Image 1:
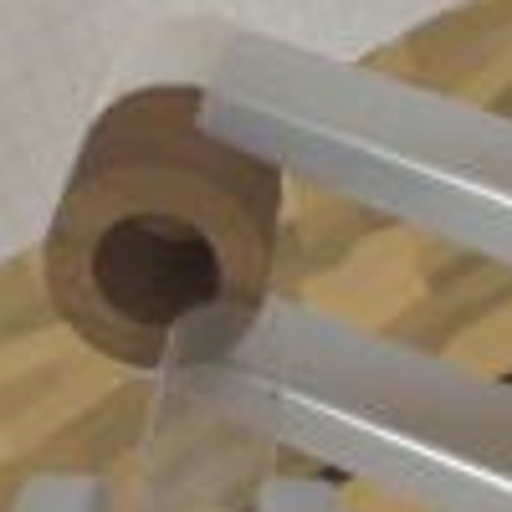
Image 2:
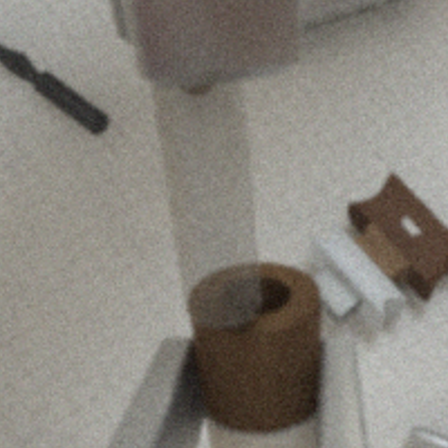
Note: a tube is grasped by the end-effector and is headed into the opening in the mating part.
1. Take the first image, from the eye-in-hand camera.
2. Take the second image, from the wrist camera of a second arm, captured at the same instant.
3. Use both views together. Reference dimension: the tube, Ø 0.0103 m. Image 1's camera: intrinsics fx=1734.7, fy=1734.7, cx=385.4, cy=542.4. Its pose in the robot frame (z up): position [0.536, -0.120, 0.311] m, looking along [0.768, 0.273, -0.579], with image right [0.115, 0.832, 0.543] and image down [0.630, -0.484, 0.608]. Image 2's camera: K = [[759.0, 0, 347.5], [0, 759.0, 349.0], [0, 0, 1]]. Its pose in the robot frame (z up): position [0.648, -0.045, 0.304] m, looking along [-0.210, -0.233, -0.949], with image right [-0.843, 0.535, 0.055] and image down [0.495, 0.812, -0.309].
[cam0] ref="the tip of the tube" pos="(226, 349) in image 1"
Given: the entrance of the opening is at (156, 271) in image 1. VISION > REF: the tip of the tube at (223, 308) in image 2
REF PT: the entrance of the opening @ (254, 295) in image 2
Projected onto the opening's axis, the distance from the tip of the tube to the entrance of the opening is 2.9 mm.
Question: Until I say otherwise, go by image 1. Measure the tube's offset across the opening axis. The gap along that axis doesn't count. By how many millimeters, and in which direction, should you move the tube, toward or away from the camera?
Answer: 4 mm toward the camera

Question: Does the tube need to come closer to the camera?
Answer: Yes.

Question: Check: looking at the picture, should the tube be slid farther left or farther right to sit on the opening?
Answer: Farther left

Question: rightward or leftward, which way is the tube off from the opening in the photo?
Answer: rightward

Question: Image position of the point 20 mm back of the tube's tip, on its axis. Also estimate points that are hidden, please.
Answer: (205, 474)

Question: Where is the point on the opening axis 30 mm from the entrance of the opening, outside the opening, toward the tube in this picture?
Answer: (106, 458)

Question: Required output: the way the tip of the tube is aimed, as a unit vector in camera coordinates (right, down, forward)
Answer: [0.00, -0.57, 0.82]

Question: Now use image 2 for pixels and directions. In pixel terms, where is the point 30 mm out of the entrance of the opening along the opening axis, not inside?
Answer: (236, 89)

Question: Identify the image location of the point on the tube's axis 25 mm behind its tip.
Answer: (203, 130)

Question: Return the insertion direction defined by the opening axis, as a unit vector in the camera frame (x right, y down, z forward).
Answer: [0.00, 0.80, 0.60]

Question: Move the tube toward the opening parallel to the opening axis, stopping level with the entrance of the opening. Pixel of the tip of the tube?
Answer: (225, 325)

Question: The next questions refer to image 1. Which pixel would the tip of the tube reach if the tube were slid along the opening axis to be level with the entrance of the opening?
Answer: (229, 333)

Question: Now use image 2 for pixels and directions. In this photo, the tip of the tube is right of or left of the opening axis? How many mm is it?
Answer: left, 4 mm

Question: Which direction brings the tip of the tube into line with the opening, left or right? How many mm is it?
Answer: right, 4 mm

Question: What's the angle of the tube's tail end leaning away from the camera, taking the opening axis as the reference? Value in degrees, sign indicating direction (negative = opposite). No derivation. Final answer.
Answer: 0
